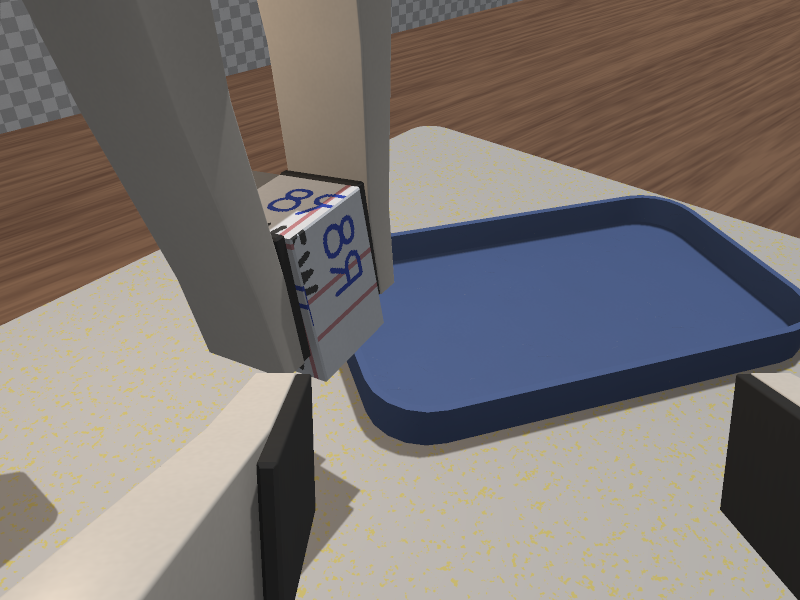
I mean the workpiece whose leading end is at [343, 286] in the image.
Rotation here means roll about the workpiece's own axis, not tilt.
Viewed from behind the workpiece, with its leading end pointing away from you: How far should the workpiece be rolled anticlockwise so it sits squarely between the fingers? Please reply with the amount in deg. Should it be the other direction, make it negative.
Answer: 2
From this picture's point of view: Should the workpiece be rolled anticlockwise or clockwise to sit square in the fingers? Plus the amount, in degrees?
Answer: clockwise, 2°
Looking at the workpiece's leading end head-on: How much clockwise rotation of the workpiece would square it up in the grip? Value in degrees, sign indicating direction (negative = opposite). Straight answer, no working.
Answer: 2
